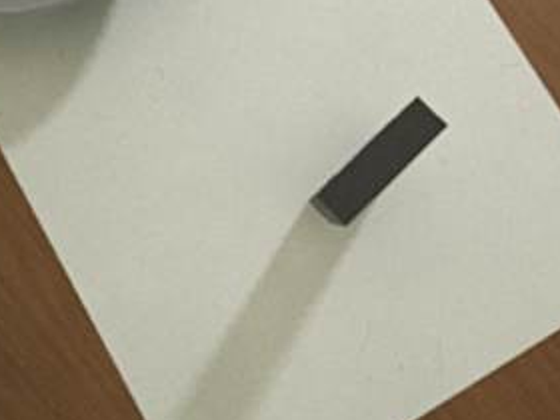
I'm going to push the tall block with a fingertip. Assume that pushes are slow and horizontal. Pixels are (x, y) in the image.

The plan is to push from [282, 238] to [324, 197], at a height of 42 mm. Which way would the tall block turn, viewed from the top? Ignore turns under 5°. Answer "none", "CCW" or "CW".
none
